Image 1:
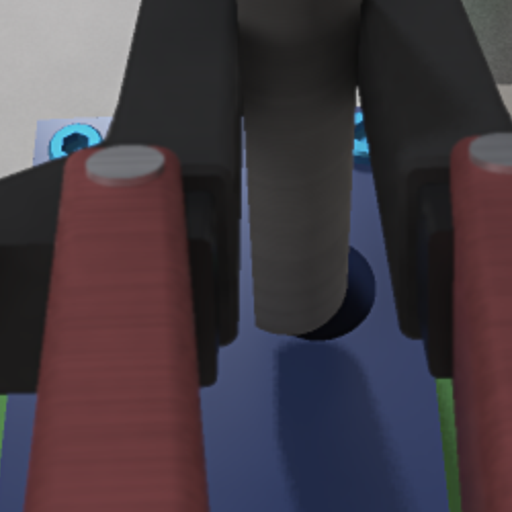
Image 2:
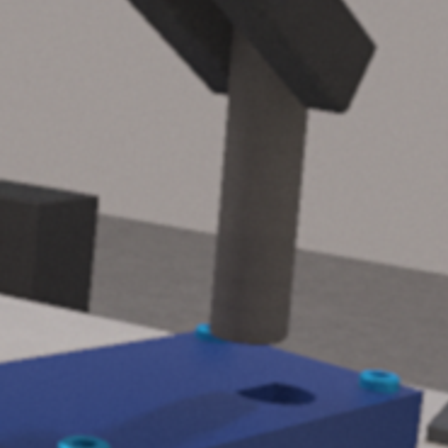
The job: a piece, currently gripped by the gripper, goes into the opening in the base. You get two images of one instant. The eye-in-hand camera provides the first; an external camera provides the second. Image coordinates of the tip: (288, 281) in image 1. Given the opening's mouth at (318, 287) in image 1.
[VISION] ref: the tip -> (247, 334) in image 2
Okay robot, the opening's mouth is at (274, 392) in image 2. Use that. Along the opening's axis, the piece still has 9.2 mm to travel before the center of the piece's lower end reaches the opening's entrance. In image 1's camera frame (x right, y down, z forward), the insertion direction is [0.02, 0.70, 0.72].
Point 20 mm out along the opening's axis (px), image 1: (315, 190)
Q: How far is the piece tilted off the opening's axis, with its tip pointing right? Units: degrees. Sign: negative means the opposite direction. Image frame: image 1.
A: -1.1
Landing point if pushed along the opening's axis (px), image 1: (290, 323)
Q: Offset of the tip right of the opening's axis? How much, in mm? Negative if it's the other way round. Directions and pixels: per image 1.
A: -3
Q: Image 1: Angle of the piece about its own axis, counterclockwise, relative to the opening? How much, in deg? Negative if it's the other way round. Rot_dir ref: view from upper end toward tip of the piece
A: 0.0
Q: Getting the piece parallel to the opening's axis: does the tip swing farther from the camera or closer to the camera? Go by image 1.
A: Closer
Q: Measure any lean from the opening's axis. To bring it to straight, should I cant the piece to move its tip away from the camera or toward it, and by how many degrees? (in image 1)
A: Tip toward the camera, 3.4°
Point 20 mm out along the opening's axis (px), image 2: (288, 269)
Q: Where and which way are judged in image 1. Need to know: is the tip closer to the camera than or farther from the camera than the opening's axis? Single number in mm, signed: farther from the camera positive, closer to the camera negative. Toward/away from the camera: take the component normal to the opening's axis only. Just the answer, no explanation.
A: -4
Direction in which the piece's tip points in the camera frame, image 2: [-0.07, 0.98, 0.17]
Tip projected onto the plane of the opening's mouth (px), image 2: (241, 391)
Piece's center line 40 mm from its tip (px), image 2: (269, 81)
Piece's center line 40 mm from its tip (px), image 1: (284, 72)
